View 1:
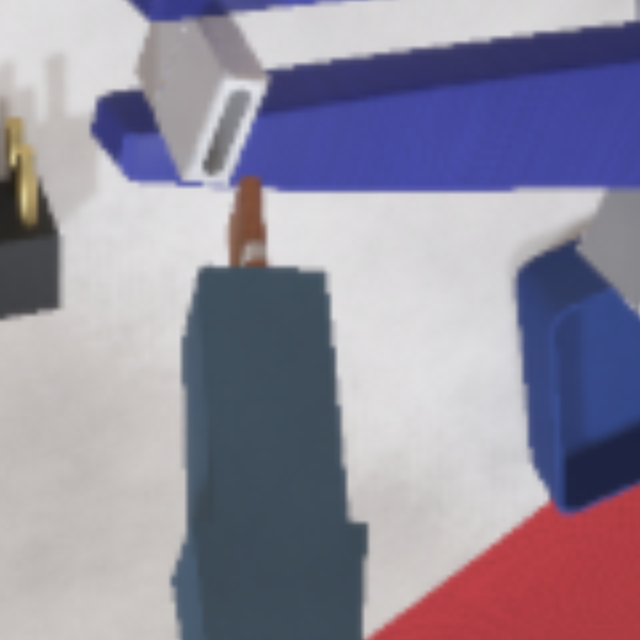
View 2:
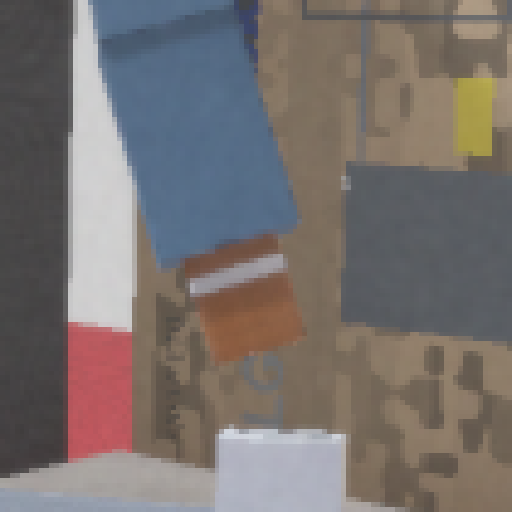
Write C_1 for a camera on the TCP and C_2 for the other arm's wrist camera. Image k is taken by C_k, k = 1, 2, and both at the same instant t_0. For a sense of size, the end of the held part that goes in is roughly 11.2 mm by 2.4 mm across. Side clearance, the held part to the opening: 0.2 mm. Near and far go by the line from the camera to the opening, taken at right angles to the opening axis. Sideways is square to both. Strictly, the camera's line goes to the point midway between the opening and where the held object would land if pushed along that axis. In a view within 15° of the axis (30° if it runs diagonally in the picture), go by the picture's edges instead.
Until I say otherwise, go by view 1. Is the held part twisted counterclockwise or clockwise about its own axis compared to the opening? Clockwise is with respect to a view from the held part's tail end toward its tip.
counterclockwise
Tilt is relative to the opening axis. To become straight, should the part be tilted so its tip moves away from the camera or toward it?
It should be tilted so its tip moves away from the camera.
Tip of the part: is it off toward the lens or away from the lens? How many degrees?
Toward the lens, 12°
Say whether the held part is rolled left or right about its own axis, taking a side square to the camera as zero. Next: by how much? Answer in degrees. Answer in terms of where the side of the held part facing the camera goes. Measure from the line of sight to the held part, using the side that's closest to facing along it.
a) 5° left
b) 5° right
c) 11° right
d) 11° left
c
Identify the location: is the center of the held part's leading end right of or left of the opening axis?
left
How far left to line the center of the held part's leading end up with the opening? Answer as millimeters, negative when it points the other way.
-1.7
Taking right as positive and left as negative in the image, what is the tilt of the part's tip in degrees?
17°
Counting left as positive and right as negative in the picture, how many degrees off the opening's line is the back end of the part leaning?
17°
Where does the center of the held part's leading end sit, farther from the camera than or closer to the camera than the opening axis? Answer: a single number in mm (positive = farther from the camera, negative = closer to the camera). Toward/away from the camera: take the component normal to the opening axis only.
2.1
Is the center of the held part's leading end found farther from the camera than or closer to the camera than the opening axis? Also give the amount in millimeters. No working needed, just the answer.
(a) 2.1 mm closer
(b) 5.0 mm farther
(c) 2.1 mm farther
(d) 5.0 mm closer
c
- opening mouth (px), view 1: (226, 132)
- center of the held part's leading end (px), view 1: (243, 204)
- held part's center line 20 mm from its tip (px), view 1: (255, 375)
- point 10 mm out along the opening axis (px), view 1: (253, 187)
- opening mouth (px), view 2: (282, 434)
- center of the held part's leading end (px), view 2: (261, 352)
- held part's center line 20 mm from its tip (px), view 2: (210, 185)
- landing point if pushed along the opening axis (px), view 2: (259, 433)
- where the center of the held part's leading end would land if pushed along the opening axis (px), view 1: (219, 153)
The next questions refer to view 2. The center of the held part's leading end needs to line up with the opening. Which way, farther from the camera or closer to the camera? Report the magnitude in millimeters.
0.3 mm closer
